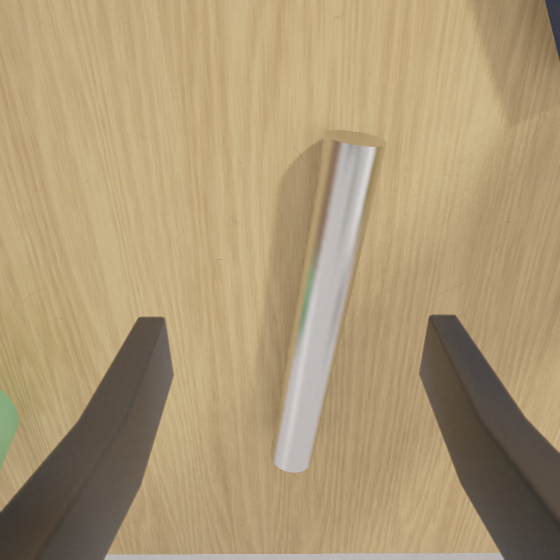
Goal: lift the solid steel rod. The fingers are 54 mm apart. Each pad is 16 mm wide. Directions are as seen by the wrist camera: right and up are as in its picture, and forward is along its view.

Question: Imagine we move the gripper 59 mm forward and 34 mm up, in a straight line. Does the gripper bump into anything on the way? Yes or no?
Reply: No

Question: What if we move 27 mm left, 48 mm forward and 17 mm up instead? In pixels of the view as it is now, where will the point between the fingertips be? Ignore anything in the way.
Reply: (204, 272)

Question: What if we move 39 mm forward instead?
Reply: (291, 328)

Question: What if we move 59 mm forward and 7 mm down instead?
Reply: (290, 342)
